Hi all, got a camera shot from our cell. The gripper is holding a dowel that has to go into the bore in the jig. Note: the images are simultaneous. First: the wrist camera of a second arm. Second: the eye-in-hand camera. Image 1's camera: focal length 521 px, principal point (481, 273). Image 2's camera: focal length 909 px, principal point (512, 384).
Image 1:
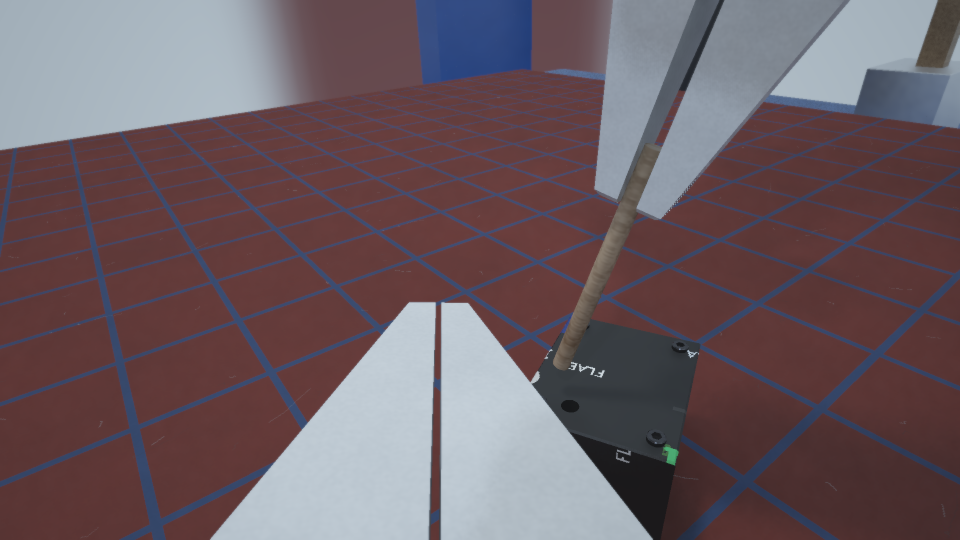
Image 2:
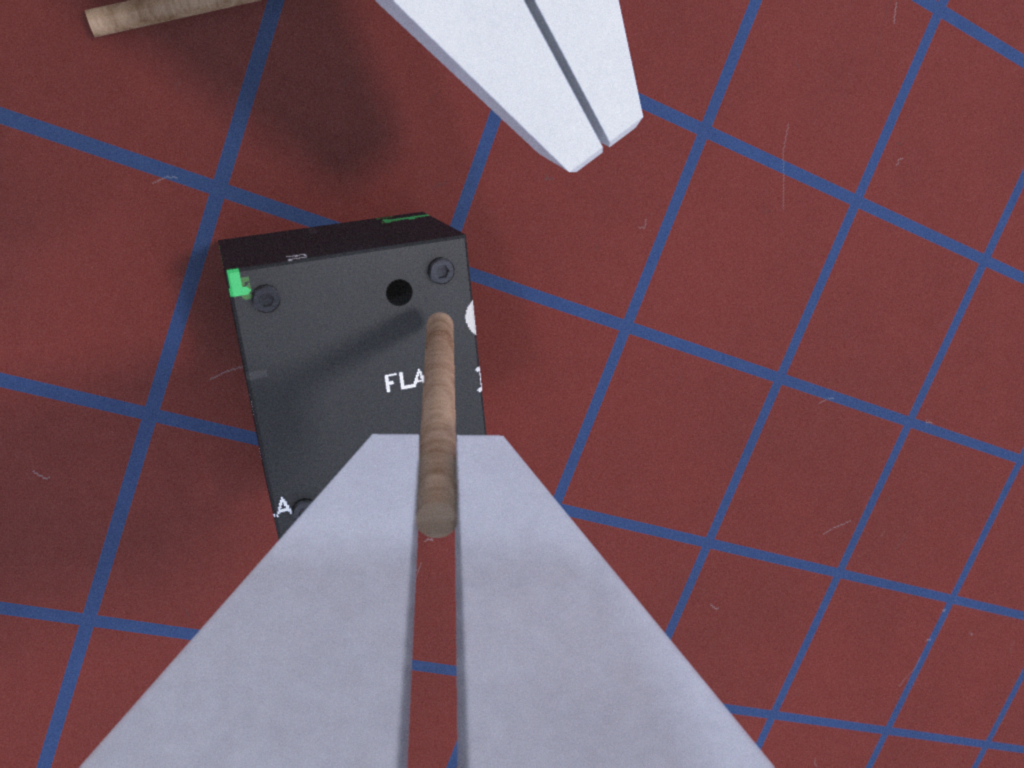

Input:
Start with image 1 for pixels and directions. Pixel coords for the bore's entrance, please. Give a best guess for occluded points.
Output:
(570, 406)

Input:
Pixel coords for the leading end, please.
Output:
(560, 364)

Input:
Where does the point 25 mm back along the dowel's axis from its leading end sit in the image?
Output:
(593, 289)

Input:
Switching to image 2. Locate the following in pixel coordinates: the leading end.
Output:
(440, 325)

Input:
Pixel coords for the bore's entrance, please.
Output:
(399, 292)

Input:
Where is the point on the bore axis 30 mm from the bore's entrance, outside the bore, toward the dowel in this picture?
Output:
(444, 335)

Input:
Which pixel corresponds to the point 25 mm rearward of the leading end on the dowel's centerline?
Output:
(439, 384)

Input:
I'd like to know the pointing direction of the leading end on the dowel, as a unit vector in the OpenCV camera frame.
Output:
[-0.07, -0.40, 0.91]

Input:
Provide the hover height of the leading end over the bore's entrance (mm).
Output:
9.4

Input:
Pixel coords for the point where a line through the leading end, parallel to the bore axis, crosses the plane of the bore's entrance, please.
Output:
(426, 312)

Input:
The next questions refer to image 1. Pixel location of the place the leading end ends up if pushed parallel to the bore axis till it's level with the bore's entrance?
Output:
(559, 391)

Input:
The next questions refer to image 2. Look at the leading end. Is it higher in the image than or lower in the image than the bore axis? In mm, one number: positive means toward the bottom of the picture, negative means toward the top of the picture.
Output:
4.0

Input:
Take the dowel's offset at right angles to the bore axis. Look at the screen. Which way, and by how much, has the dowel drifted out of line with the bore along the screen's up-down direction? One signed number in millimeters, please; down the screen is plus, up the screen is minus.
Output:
+4.0 mm

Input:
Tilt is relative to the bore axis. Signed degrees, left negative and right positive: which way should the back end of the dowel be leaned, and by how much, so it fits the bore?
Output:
+15°

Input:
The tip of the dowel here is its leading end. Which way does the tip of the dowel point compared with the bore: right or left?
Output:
Right

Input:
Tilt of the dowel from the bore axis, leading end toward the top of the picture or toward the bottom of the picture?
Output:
Up

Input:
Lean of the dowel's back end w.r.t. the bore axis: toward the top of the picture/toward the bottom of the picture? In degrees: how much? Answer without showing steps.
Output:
5 degrees down

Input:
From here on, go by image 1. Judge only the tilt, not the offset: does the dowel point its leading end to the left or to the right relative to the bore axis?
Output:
Left
